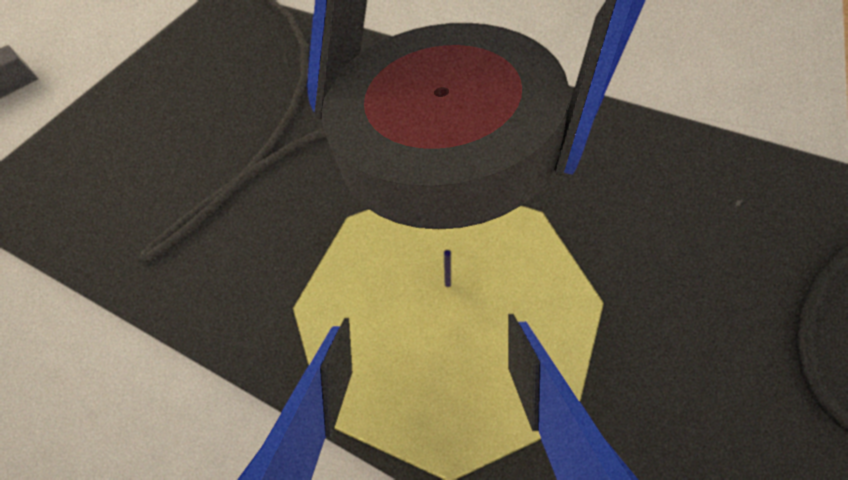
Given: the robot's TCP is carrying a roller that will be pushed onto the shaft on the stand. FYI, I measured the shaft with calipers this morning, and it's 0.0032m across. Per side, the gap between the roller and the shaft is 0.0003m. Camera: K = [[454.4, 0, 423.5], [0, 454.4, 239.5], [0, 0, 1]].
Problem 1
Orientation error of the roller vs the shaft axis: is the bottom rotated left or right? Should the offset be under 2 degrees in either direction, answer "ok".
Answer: right
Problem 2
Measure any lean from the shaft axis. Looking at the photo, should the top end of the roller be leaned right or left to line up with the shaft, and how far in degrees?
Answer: Right, 5°
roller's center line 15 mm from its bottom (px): (442, 96)
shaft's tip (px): (447, 252)
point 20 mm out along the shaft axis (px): (446, 223)
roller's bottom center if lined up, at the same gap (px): (445, 146)
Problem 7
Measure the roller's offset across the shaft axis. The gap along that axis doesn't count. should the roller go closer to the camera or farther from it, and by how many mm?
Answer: closer to the camera, 1 mm
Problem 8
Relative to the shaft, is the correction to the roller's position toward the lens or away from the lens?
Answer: Toward the lens
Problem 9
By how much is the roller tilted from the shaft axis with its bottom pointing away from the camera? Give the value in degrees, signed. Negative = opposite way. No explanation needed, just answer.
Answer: -4
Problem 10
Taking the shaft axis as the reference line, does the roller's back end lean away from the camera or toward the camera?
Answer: away
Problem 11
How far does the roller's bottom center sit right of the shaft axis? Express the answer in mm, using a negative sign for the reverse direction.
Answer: 1
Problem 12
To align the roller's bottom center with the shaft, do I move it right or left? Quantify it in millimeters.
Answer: left, 1 mm
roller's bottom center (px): (447, 142)
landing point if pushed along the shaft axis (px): (448, 249)
